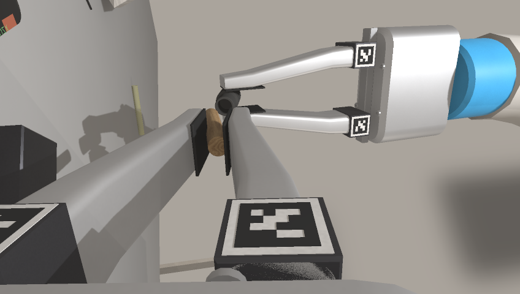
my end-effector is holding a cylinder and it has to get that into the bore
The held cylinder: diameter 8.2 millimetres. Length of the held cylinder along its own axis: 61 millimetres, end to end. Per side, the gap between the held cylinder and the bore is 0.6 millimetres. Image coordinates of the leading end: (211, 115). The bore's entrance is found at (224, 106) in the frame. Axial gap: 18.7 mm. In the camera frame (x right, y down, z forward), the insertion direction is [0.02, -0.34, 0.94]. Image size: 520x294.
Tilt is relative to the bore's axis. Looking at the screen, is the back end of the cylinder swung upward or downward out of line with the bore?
upward
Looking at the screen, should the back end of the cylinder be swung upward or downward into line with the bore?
downward
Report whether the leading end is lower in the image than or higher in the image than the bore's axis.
lower
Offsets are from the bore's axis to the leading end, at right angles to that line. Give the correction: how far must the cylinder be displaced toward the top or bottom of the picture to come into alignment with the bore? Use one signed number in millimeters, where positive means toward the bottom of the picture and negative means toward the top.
-1.1 mm
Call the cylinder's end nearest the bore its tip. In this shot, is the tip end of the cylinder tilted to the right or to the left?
It's tilted to the left.
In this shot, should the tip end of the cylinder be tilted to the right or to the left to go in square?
It should be tilted to the right.
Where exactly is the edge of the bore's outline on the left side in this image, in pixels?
(216, 106)
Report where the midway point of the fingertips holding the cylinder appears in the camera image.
(219, 130)
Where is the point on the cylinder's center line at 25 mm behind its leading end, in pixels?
(213, 125)
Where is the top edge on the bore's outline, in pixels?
(224, 98)
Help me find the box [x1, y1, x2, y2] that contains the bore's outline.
[216, 99, 232, 113]
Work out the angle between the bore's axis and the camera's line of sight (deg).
14.4
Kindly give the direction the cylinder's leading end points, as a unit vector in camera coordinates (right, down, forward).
[-0.19, -0.29, 0.94]
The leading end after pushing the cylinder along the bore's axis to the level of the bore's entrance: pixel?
(216, 108)
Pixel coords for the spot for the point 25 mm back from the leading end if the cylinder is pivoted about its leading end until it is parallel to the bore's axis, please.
(203, 127)
